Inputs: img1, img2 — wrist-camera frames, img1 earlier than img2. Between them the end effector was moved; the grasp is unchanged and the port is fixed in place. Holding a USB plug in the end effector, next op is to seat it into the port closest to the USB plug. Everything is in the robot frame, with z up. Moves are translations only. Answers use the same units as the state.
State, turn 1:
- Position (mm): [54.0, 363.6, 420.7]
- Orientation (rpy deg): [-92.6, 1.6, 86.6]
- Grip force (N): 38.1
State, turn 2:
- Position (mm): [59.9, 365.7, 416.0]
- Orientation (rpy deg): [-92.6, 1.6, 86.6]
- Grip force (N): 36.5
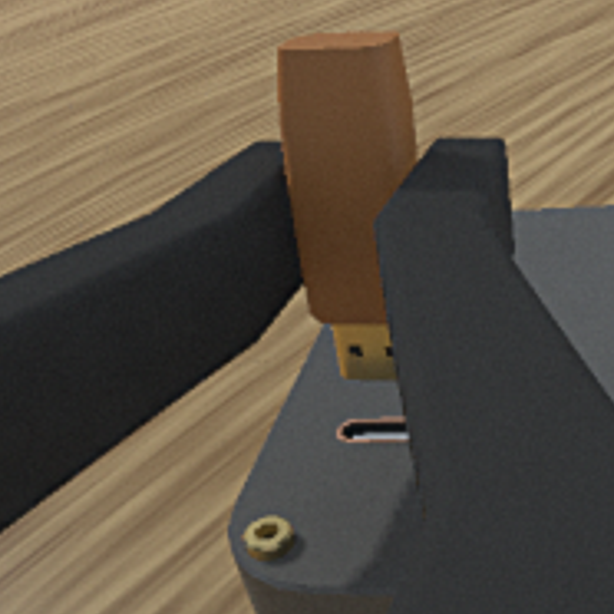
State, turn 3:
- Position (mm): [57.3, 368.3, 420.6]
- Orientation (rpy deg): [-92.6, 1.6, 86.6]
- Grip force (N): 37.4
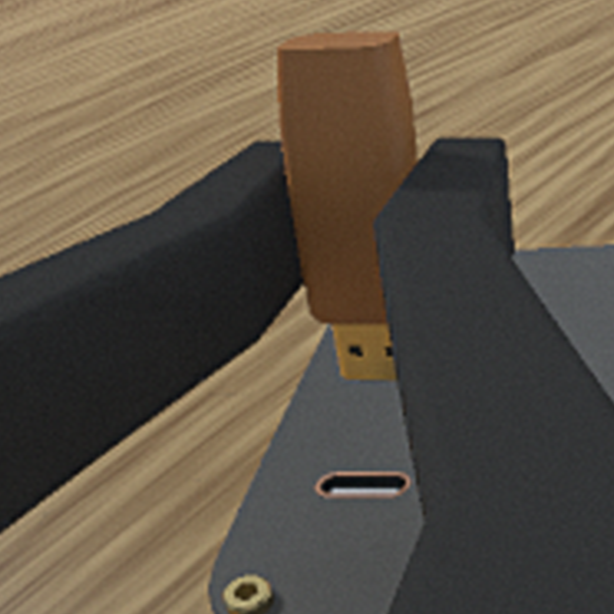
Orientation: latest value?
[-92.6, 1.6, 86.6]
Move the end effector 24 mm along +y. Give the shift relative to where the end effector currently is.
[0.0, 24.0, 0.0]
